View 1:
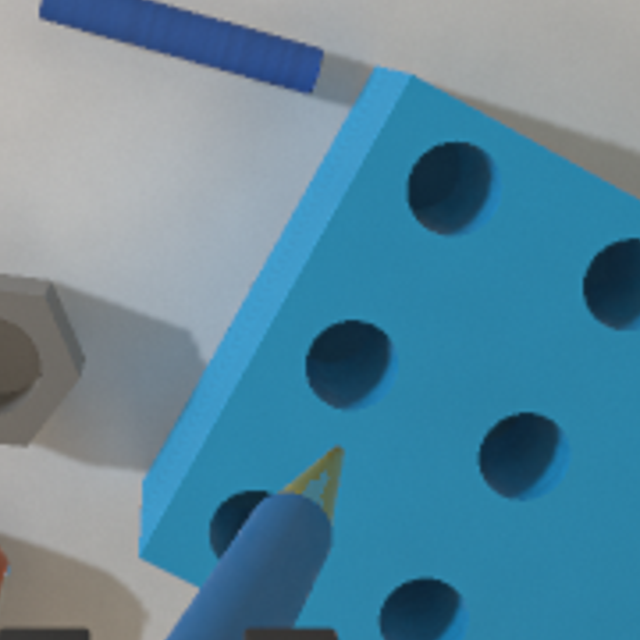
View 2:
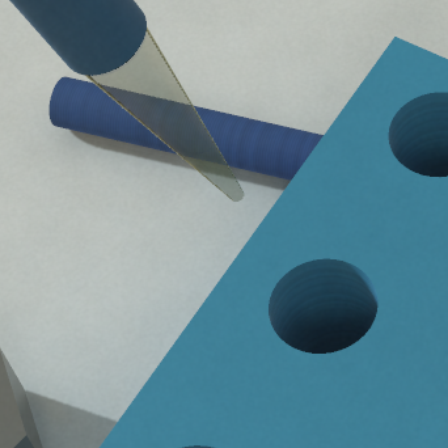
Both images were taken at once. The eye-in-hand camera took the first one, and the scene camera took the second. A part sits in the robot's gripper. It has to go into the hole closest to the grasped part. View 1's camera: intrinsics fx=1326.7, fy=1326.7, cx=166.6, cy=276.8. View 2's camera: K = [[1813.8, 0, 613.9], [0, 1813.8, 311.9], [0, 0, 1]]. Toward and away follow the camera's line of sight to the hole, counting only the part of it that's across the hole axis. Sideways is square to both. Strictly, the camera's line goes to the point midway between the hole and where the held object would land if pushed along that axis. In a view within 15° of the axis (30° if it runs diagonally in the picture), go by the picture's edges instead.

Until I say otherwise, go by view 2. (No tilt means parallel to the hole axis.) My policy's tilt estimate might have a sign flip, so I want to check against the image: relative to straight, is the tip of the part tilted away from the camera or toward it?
The tip is tilted toward the camera.
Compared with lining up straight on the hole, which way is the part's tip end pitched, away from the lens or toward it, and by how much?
Toward the lens, 5.6°
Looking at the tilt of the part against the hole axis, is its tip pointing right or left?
right
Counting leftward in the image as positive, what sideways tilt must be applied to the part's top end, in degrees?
-15.9°
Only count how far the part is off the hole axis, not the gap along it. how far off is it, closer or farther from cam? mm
closer, 1.7 mm
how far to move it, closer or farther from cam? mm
farther, 1.7 mm
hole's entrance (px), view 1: (351, 365)
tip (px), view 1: (338, 451)
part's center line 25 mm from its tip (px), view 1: (307, 505)
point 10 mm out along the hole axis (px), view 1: (359, 380)
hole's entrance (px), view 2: (323, 305)
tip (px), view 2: (237, 195)
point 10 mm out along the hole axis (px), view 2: (315, 273)
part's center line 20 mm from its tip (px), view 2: (168, 113)
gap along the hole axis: 37.7 mm
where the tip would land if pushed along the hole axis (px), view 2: (276, 327)
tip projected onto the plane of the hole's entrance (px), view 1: (313, 386)
